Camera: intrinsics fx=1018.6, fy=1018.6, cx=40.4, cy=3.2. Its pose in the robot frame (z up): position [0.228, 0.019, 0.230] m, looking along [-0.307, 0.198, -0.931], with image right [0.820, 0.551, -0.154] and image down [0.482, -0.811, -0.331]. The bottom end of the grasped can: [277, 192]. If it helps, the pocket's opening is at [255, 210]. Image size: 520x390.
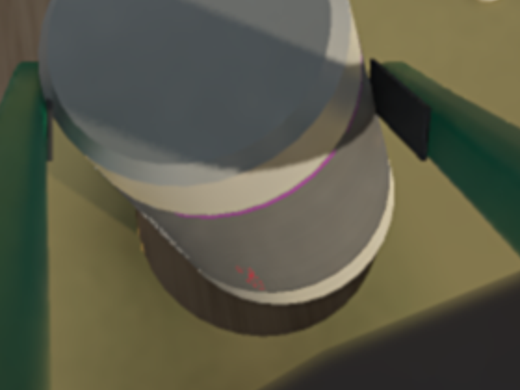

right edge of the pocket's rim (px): [380, 207]
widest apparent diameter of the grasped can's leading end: 202 px
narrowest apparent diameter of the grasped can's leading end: 193 px
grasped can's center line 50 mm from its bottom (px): [217, 87]
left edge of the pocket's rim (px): [135, 213]
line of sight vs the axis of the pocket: 8 deg
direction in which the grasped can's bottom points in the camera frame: [0.36, 0.45, 0.82]

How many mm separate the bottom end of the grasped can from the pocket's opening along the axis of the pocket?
Hard to tell from nearly end-on: roughly 2 to 23 mm. A side view would help.
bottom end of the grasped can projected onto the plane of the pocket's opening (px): [275, 197]
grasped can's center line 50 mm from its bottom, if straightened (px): [300, 134]

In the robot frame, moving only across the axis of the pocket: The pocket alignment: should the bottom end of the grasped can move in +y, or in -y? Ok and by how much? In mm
-y, 4.0 mm

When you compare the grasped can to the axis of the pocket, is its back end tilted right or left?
left

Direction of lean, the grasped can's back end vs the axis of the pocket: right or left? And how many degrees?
left, 12 deg

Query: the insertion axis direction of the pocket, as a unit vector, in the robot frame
[0.00, 0.00, -1.00]

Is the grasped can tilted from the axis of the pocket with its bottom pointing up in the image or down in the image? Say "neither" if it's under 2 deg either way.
down

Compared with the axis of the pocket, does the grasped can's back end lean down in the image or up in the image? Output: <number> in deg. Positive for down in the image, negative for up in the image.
-9

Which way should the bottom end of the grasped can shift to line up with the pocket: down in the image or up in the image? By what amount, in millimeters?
down, 2.2 mm

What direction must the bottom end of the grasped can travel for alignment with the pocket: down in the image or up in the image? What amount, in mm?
down, 2.2 mm

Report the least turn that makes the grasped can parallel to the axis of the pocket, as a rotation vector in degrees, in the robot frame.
[0, 15, 0]

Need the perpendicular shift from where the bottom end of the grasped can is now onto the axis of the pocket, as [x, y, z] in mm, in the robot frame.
[-1.9, -4.0, 0.0]

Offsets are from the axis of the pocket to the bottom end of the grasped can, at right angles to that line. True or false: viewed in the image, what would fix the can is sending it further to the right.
False
